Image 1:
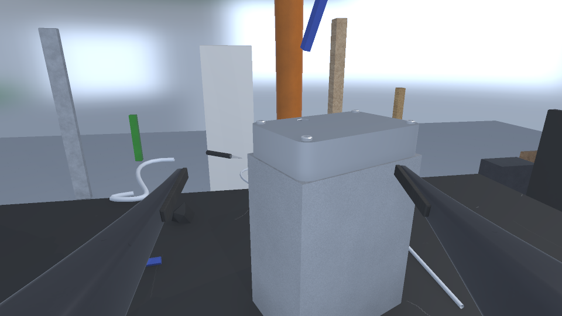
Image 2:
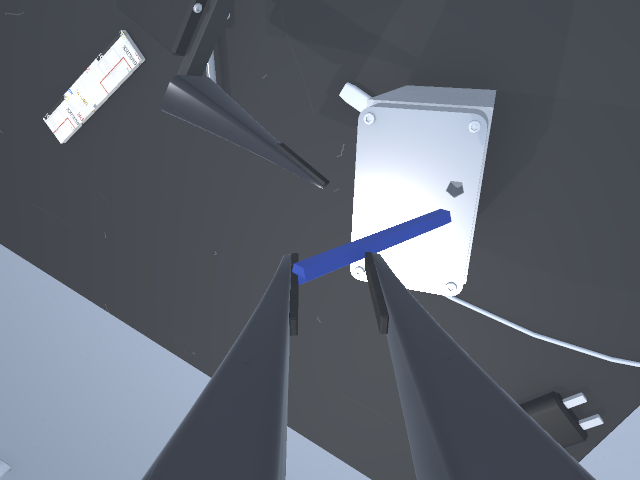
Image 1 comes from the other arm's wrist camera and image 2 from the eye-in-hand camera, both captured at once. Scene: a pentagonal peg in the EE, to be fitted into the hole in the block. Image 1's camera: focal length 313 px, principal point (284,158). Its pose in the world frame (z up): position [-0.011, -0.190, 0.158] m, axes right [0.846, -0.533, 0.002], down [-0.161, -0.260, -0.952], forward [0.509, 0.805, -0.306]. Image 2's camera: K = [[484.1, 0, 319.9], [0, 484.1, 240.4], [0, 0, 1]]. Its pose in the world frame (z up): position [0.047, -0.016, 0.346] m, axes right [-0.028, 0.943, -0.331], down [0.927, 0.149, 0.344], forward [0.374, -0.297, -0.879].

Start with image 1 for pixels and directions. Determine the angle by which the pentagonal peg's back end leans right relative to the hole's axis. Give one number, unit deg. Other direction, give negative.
17
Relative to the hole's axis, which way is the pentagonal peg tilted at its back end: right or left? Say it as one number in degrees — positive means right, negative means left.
17
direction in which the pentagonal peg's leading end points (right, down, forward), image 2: [0.73, -0.26, 0.63]
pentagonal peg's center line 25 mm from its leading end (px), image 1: (319,6)
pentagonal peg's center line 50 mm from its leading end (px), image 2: (355,252)
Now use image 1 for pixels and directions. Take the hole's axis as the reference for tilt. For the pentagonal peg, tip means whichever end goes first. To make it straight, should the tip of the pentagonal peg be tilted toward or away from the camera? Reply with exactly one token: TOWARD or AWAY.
TOWARD
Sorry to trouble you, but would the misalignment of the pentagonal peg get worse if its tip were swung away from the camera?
Yes
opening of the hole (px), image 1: (303,120)
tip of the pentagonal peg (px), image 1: (305,49)
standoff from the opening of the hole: 43 mm
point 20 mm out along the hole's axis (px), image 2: (451,200)
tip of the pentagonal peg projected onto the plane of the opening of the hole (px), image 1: (304,120)
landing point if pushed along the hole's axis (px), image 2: (454,188)
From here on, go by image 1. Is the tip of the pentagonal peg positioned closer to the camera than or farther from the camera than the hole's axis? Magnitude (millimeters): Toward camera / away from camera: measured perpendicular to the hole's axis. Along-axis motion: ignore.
0 mm
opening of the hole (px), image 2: (455,189)
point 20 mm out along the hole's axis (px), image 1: (304,88)
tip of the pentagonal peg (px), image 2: (444,216)
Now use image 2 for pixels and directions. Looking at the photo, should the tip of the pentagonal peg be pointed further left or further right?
It should be pointed further left.
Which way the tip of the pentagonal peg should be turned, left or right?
It should be turned to the left.
